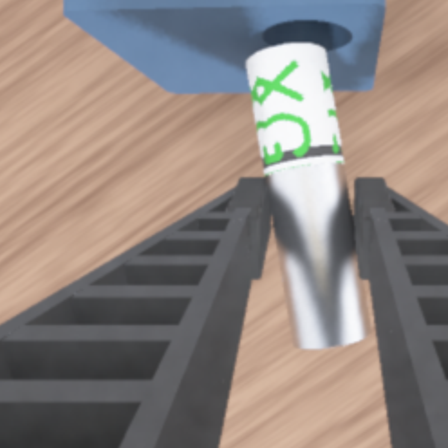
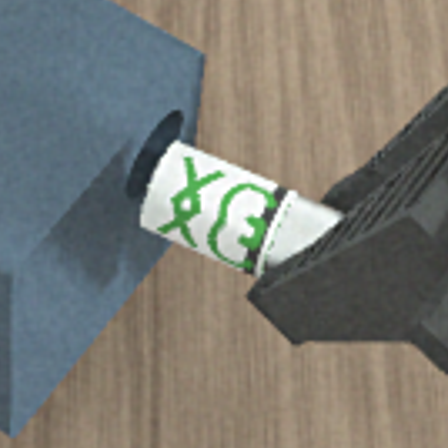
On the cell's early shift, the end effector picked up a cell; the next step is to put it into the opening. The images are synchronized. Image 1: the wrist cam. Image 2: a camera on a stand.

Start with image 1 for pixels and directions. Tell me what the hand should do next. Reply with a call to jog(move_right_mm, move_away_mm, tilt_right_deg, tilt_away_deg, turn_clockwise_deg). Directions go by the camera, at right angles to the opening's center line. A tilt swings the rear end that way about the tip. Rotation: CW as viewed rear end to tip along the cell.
jog(4.9, -1.3, -9, 0, 0)
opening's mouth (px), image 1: (307, 37)
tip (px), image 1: (285, 57)
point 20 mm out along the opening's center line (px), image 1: (307, 125)
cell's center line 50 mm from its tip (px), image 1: (321, 273)
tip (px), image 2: (157, 183)
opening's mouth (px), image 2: (154, 154)
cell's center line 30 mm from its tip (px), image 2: (298, 244)
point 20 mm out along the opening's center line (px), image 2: (239, 204)
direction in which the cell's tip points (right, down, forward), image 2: [-0.88, -0.35, 0.32]
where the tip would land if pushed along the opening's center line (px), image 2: (140, 172)
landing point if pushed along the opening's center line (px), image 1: (285, 39)
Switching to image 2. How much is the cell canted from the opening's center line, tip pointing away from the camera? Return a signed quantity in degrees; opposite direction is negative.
-6
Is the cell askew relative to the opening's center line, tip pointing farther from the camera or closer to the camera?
closer
